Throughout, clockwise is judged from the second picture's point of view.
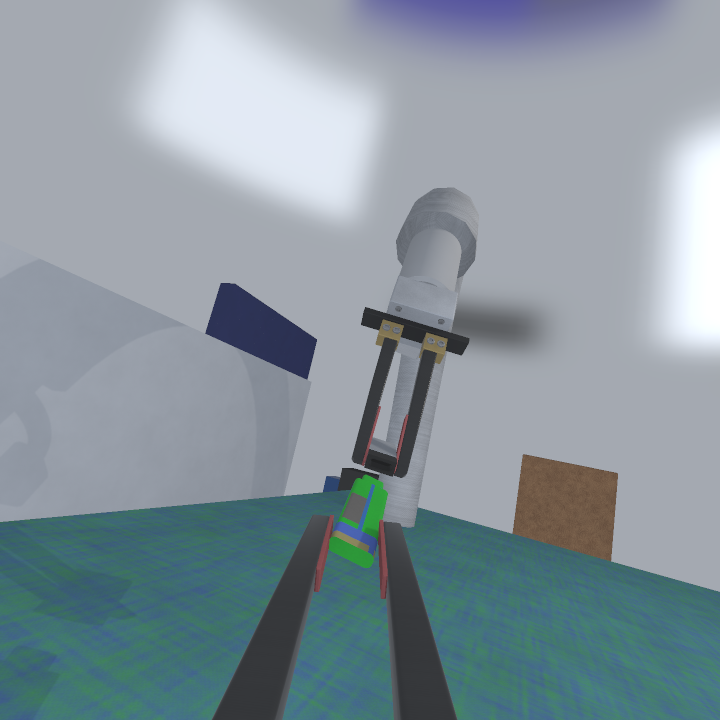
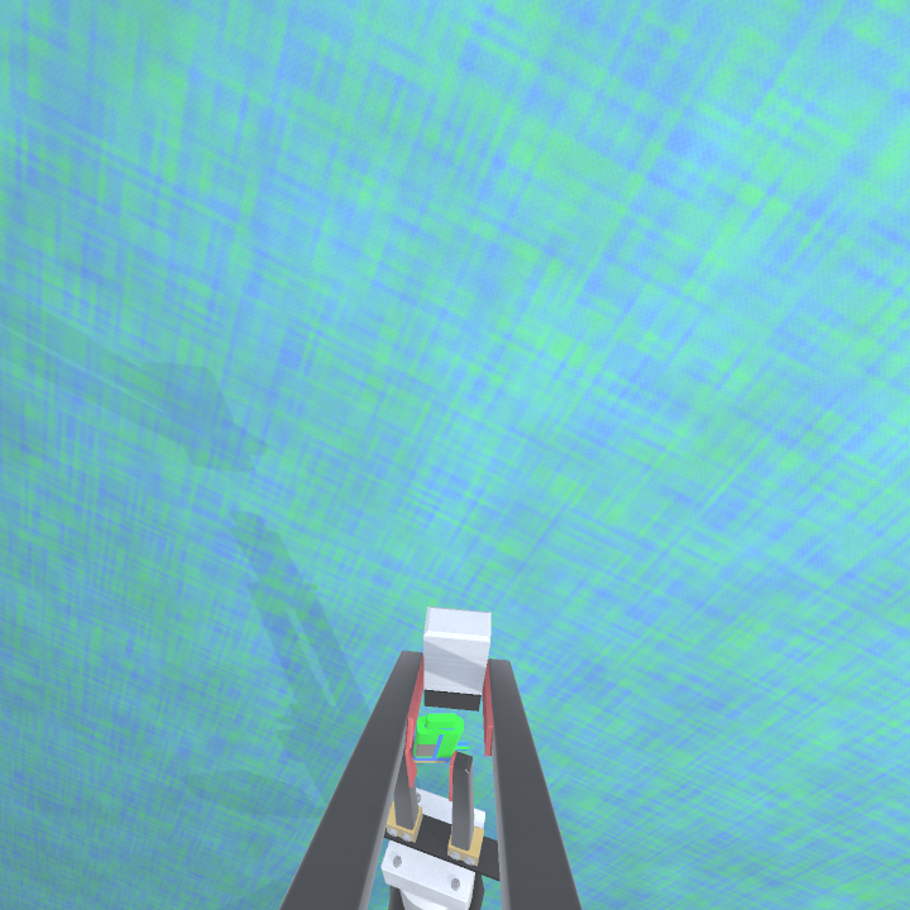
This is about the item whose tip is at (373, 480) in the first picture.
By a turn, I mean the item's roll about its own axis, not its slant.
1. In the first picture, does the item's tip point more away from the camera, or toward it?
Away
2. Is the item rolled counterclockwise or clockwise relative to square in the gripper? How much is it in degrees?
18° counterclockwise
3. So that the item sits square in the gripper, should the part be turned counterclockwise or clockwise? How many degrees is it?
18° clockwise
